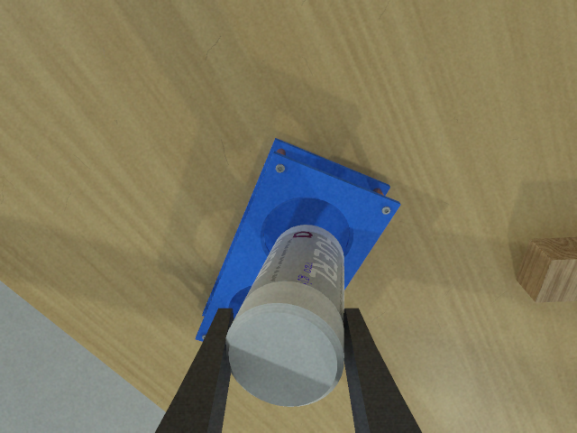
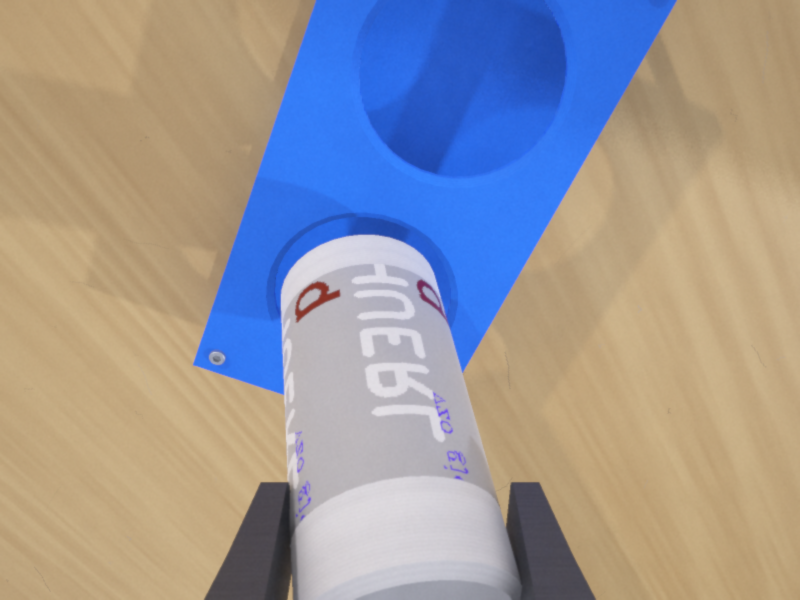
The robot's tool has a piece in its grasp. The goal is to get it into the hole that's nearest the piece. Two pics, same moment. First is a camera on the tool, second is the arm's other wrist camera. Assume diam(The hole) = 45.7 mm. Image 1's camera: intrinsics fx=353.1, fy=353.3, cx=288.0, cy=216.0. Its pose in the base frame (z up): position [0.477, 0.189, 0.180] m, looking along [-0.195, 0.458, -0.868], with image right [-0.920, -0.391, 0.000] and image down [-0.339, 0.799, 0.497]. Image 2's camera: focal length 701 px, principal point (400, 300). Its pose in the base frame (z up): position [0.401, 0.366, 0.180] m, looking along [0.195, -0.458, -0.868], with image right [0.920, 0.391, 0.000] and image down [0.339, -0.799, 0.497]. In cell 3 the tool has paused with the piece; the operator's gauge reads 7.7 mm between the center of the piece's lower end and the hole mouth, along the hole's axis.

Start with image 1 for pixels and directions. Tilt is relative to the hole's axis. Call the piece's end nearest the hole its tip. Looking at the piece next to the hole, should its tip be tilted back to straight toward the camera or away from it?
Its tip should be tilted back toward the camera.
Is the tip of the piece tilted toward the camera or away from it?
away
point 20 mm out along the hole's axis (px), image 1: (308, 260)
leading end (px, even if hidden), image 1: (307, 257)
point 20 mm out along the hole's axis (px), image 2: (358, 344)
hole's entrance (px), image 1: (306, 237)
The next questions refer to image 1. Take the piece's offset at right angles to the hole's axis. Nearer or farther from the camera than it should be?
farther
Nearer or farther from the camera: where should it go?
nearer
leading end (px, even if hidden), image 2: (358, 291)
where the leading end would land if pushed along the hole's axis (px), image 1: (307, 249)
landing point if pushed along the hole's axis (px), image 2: (360, 276)
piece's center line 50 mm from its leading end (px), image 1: (295, 308)
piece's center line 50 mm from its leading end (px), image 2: (386, 466)
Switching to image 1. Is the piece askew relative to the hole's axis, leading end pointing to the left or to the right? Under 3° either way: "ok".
right
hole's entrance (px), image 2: (362, 301)
